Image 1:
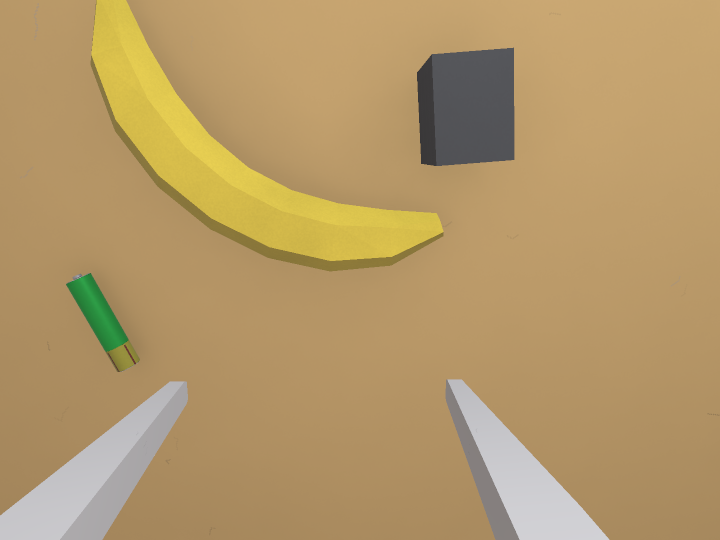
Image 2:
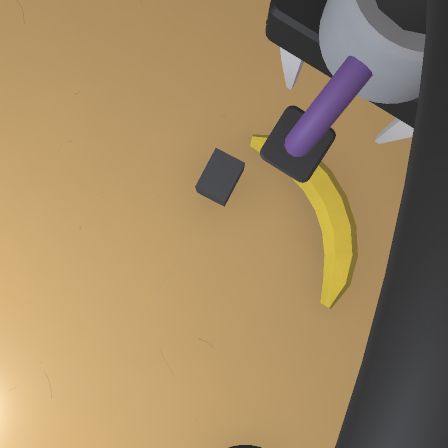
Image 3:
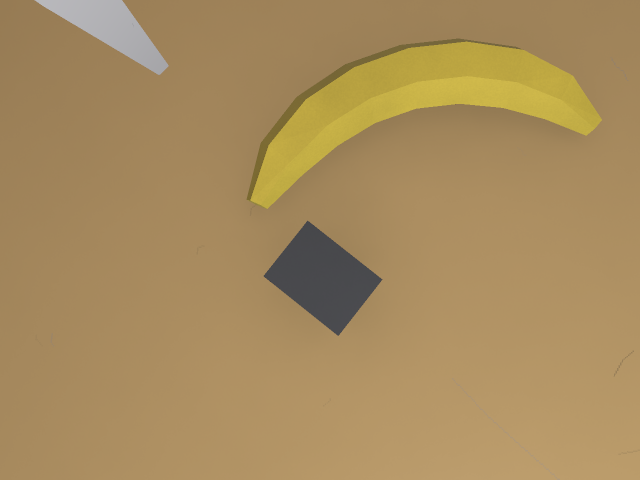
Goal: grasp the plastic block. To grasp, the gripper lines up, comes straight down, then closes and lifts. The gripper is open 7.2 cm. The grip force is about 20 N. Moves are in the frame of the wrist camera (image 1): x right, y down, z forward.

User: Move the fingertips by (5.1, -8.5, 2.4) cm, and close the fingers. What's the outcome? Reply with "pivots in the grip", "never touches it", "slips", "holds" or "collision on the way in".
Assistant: never touches it
